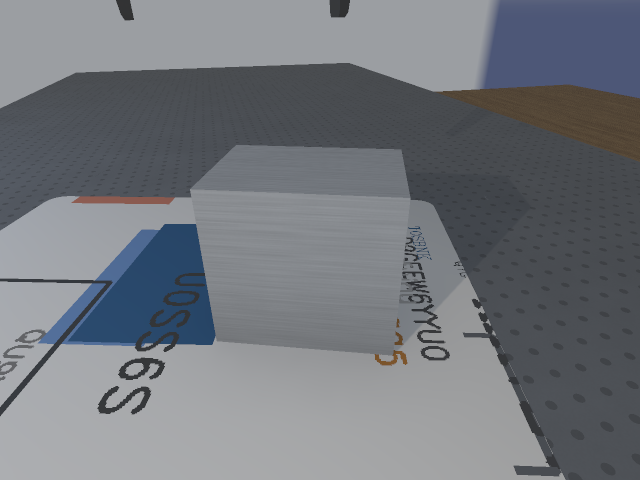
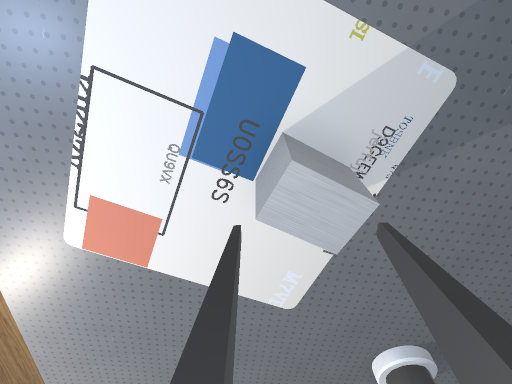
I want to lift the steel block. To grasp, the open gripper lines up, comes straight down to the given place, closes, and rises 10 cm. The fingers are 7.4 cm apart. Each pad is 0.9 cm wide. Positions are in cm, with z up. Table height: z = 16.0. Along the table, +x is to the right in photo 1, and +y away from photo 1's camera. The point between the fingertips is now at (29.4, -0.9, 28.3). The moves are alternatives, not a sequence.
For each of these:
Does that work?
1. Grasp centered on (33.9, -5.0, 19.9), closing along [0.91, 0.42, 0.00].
No.
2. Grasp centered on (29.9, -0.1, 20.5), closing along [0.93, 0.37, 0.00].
No.
